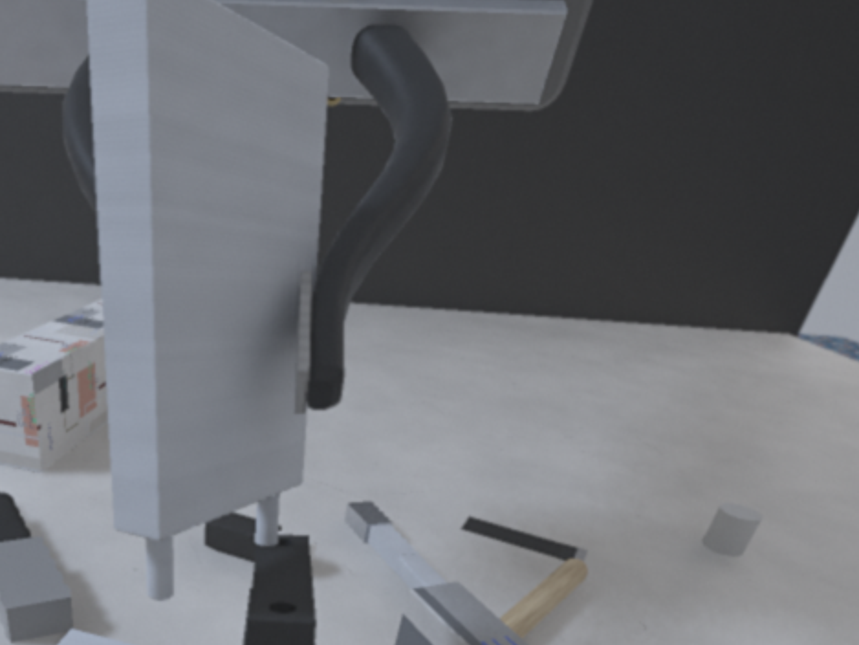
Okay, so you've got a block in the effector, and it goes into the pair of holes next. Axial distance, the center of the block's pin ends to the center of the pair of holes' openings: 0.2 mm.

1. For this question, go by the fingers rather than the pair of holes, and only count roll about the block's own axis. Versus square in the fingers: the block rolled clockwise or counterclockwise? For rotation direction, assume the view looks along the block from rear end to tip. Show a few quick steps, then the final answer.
Across its tip, its midline runs from x=209, y=565 to x=228, y=570
Square in the fingers, that would run from x=207, y=567 to x=230, y=568
So it's rolled about 30° clockwise
=> Clockwise
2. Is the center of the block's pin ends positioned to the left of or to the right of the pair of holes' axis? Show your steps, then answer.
Tip at x=218, y=568, pair of holes at x=282, y=571
Gap along the axis ≈ 0.2 mm
Pushed straight in, it lands at x=218, y=569
Its miss has a component of 64.1 px left
Scale that way ≈ 5.24 px/mm
Offset = 64.1 / 5.24 = 12.2 mm
=> Left
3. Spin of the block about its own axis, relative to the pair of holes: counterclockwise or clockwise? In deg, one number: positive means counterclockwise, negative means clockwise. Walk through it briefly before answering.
Across its tip, its midline runs from x=209, y=565 to x=228, y=570
Matched to the pair of holes, that would run from x=207, y=567 to x=230, y=568
So it's rolled about 30° clockwise
=> -30
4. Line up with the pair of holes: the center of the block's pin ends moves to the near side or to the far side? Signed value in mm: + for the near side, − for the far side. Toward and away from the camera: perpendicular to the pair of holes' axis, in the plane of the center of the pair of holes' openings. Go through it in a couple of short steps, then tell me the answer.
Tip at x=218, y=568, pair of holes at x=282, y=571
Gap along the axis ≈ 0.2 mm
Pushed straight in, it lands at x=218, y=569
Its miss has a component of 0.1 px to the near side
Scale that way ≈ 1.84 px/mm
Offset = 0.1 / 1.84 = 0.1 mm
=> -0.1
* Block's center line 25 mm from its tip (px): x=220, y=434
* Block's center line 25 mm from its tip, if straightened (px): x=220, y=434
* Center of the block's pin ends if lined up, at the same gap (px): x=282, y=570
